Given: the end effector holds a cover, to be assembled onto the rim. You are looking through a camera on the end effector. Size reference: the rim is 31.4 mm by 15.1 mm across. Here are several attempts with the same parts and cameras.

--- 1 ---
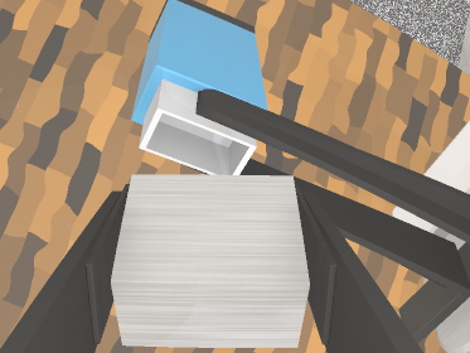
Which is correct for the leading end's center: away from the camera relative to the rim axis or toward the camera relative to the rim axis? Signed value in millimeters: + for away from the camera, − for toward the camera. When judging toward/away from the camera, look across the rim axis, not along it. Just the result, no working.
-10

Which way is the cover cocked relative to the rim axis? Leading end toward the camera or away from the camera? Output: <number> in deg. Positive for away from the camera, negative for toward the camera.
0.4

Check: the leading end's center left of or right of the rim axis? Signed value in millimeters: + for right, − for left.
4

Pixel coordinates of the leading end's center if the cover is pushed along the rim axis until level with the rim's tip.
(212, 119)

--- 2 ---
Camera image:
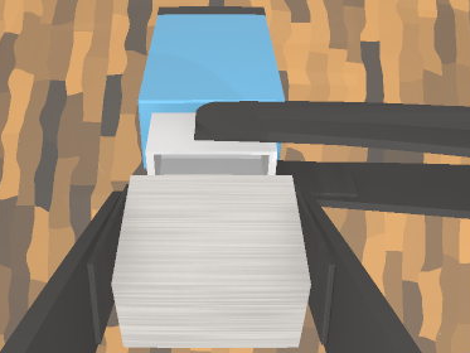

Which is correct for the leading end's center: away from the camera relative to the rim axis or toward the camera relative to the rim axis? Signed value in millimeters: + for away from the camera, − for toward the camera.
0

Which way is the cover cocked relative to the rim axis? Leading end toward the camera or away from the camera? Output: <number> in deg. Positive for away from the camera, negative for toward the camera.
0.0

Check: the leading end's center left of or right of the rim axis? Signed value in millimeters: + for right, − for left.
0

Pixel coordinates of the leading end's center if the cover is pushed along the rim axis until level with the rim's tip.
(211, 176)

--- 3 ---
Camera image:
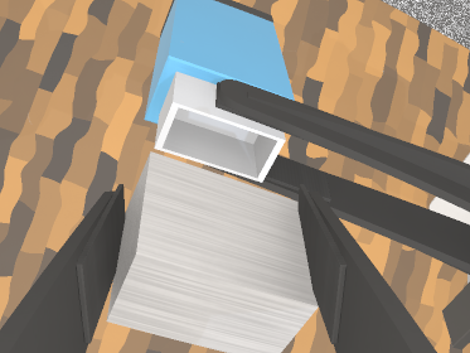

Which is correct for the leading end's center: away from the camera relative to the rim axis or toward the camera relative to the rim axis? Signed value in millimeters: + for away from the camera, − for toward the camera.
1

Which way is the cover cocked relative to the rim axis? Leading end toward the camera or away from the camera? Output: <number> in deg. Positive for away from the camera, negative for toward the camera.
1.5

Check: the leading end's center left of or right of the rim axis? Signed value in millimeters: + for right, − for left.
-3

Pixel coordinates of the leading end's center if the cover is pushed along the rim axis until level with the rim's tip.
(210, 147)

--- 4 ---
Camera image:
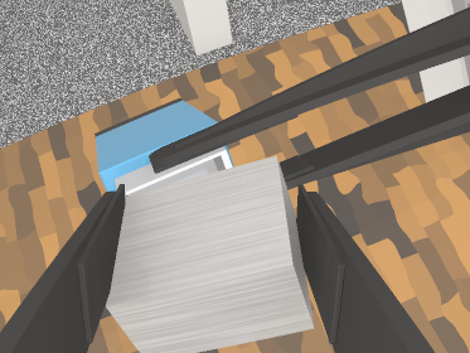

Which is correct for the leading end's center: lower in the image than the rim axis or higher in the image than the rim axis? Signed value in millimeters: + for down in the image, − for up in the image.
-4

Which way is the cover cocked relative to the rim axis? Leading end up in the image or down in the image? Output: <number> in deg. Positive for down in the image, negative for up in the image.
-23.1

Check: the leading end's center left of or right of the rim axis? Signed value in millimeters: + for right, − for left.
3

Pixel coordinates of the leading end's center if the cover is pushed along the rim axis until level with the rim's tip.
(193, 182)
